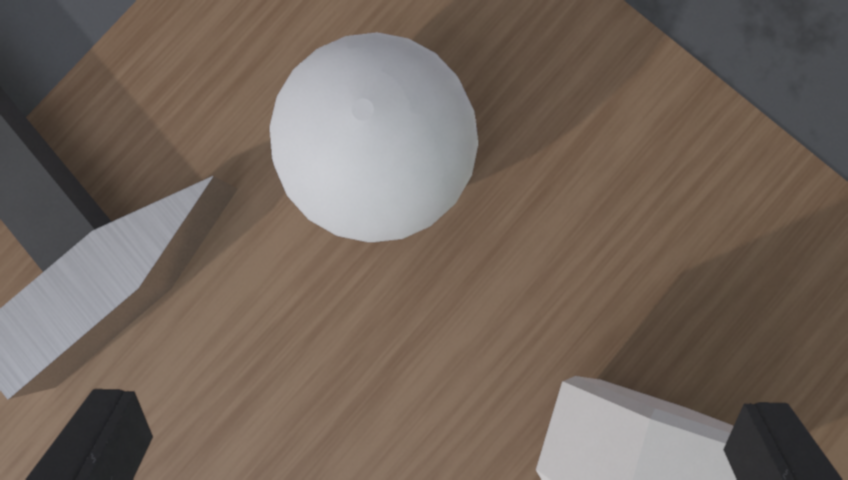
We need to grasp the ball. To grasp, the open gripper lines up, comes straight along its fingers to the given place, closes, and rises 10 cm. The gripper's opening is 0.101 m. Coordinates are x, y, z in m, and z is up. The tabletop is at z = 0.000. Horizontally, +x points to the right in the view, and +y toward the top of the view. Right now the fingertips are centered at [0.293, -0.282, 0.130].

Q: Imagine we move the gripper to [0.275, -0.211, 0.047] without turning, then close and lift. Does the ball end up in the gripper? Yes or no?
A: Yes

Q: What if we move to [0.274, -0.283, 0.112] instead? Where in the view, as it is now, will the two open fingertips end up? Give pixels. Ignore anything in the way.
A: [97, 397] and [593, 408]

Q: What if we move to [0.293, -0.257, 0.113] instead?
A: [191, 272] and [684, 280]
